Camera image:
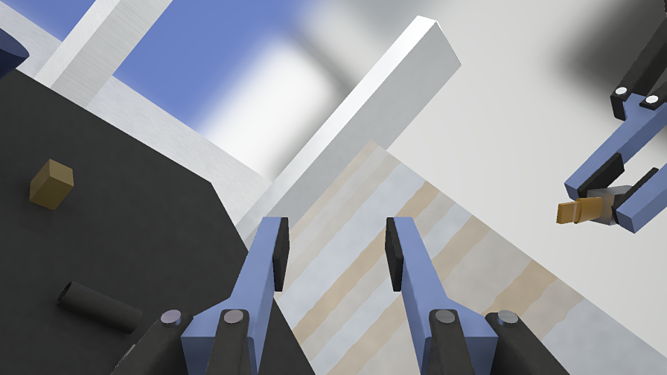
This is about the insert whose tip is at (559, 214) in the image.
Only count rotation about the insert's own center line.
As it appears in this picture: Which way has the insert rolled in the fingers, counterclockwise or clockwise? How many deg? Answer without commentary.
counterclockwise, 17°
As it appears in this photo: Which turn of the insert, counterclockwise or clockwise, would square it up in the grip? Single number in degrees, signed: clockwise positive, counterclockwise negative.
17
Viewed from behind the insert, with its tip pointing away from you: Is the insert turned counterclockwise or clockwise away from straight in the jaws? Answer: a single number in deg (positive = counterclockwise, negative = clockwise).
-17
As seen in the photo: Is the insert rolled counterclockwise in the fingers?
yes
